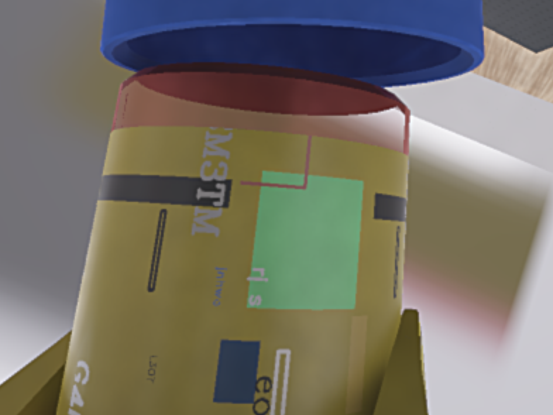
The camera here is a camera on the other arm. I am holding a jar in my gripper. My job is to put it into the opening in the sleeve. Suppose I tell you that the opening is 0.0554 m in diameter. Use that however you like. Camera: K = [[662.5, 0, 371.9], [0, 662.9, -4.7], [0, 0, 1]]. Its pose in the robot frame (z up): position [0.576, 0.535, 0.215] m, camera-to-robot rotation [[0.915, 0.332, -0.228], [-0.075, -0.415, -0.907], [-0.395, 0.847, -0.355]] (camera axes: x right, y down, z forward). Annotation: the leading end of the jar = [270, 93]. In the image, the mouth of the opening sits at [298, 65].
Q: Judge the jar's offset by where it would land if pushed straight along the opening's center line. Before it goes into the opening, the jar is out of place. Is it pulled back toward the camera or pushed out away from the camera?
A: Pushed out
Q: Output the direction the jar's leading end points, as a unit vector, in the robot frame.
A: [-0.33, 0.09, -0.94]
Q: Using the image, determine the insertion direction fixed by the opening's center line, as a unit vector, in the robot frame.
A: [-0.38, 0.15, -0.91]
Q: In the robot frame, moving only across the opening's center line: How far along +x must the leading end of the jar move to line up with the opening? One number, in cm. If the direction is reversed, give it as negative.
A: 0.7
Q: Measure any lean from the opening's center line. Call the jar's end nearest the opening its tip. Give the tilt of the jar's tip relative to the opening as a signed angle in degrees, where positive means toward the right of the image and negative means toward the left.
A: +4.2°
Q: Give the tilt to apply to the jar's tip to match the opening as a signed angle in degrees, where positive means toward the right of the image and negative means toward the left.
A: -4.2°
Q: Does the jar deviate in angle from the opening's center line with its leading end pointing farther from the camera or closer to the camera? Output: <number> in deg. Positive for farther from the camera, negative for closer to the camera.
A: 2.5
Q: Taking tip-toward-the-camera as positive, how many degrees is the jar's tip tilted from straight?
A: -2.5 degrees
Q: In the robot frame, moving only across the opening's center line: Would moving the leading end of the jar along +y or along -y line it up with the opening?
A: +y
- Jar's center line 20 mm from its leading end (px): [257, 206]
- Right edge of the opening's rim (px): [456, 68]
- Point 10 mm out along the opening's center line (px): [296, 124]
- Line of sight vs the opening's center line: 79.9°
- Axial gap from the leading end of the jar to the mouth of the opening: 0.3 cm
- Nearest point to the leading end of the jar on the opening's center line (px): [297, 84]
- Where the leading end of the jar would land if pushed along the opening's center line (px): [271, 75]
